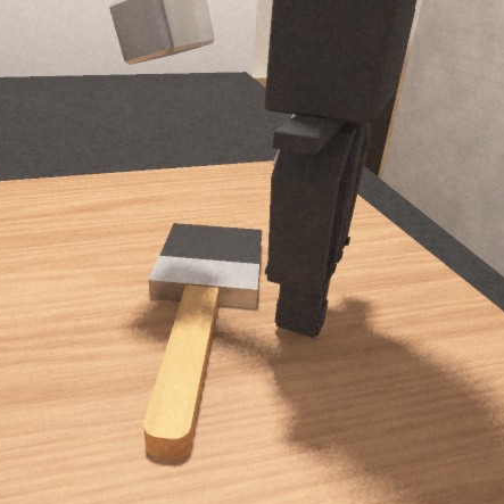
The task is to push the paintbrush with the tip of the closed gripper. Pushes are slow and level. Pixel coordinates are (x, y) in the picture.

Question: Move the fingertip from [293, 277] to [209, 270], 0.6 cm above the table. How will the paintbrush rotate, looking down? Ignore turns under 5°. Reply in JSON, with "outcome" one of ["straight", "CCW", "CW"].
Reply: {"outcome": "CCW"}
